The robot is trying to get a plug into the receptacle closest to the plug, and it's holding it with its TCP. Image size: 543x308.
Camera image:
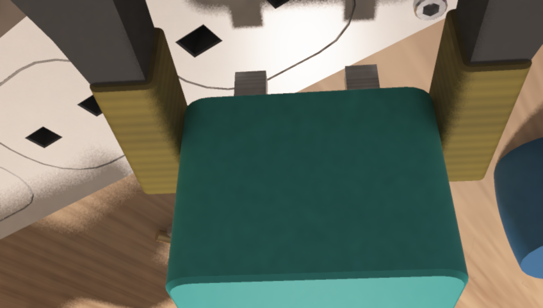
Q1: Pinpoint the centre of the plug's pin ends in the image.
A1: (305, 73)
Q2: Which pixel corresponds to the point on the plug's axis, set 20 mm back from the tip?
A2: (309, 154)
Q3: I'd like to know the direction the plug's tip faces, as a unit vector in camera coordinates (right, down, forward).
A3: [0.00, -0.82, 0.57]
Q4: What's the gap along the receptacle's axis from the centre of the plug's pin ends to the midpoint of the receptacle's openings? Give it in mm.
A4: 8 mm
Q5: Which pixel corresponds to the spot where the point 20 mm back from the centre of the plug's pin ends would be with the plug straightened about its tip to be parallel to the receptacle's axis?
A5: (309, 154)
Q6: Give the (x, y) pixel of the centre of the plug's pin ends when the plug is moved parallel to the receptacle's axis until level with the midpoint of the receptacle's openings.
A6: (304, 46)
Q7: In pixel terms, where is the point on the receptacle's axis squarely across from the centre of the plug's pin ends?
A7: (237, 44)
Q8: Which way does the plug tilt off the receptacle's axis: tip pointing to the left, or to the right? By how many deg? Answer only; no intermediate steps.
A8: 0 degrees
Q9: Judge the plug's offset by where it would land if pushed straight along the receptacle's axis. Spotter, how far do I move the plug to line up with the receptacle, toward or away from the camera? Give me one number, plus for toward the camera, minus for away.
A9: +8 mm
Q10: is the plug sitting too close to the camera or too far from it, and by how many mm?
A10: too far from the camera, 8 mm
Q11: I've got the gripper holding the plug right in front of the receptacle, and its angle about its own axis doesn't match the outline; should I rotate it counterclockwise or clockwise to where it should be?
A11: Rotate it 33° counterclockwise.
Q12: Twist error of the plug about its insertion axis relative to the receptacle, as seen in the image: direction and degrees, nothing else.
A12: clockwise 33°
